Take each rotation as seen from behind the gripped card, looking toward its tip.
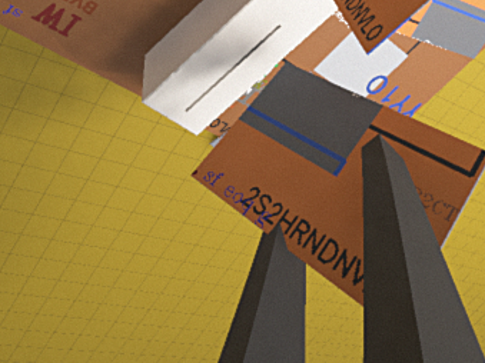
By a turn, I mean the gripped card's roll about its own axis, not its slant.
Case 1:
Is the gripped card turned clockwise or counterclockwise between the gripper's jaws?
clockwise
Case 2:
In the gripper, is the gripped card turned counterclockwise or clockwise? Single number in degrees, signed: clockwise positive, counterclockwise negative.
+21.5
